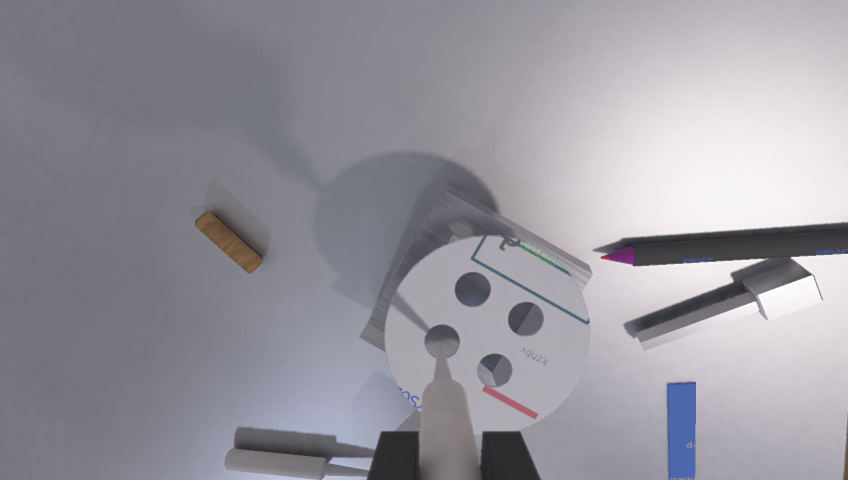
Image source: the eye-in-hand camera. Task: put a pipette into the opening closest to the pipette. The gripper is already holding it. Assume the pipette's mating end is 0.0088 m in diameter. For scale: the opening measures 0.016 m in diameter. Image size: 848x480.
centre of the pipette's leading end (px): x=440, y=343
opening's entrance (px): x=442, y=341
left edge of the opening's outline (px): x=424, y=343
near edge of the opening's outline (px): x=440, y=324
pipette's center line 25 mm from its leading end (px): x=441, y=365
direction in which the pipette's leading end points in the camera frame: [0.01, -0.13, 0.99]
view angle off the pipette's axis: 19°
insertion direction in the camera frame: [0.00, -0.13, 0.99]
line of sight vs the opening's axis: 19°
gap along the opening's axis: 2.5 mm
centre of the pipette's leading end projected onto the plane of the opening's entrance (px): x=439, y=341
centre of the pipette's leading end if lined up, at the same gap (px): x=442, y=343
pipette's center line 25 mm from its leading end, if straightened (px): x=442, y=365
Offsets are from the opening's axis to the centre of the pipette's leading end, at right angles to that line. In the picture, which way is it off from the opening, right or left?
left
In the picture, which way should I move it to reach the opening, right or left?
right
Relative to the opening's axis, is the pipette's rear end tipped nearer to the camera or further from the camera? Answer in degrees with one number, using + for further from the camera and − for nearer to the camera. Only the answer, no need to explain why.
0
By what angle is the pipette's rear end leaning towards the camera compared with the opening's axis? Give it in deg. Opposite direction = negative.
0
